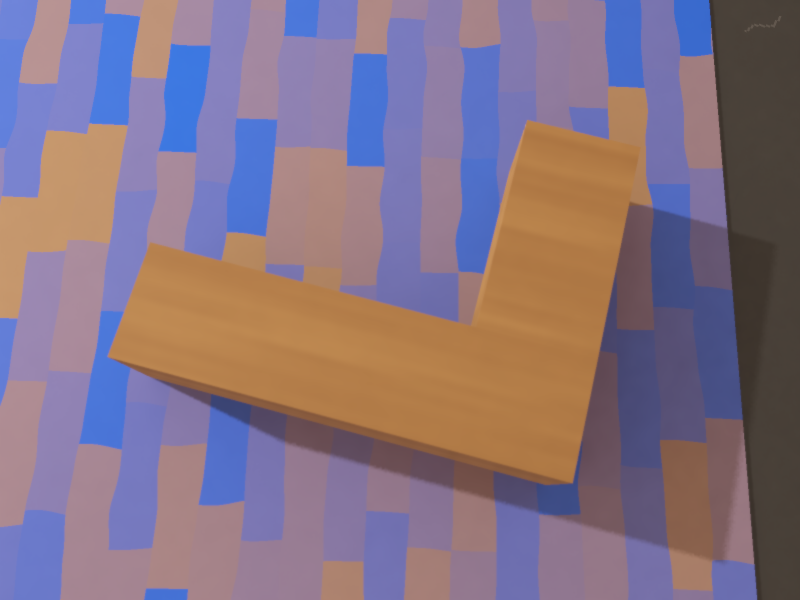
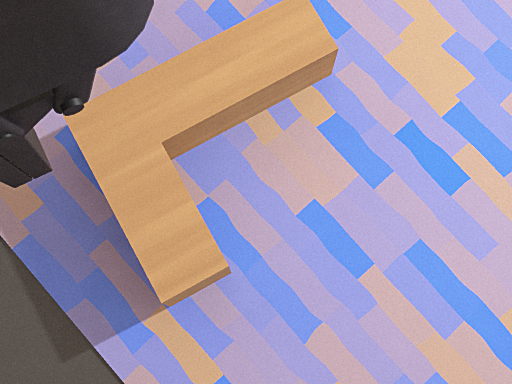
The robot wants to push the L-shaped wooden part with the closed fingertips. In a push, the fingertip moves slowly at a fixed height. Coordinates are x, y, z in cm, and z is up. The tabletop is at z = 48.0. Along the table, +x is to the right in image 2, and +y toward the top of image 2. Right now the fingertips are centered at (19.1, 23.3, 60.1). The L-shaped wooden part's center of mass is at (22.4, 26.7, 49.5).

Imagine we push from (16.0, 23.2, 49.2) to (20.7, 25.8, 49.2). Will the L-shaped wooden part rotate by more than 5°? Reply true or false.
false
